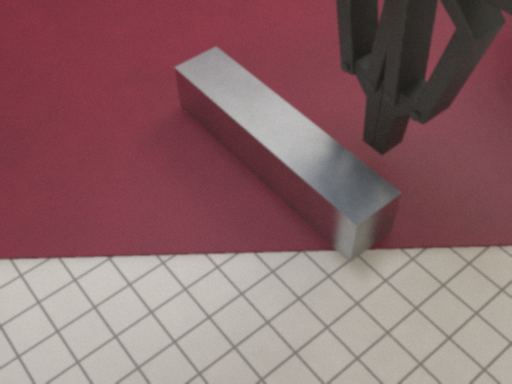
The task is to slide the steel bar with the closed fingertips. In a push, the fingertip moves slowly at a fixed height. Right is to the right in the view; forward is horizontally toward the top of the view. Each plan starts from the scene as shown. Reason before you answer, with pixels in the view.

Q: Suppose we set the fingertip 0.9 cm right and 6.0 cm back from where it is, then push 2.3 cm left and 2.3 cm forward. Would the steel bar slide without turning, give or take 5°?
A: Center of mass: [276, 144]
Path: [423, 245] to [360, 202]
Looking along the push, its line passes 0.1 cm left of the center of mass.
That leaves almost no lever to turn it.
Answer: Yes.

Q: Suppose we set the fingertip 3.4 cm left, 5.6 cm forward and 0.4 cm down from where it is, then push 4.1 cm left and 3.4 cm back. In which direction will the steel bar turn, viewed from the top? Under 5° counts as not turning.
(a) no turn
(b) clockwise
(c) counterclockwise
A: Center of mass: [276, 144]
Path: [304, 72] to [225, 116]
Looking along the push, its line passes 3.4 cm right of the center of mass.
Pushing on the right turns it counterclockwise.
Answer: c
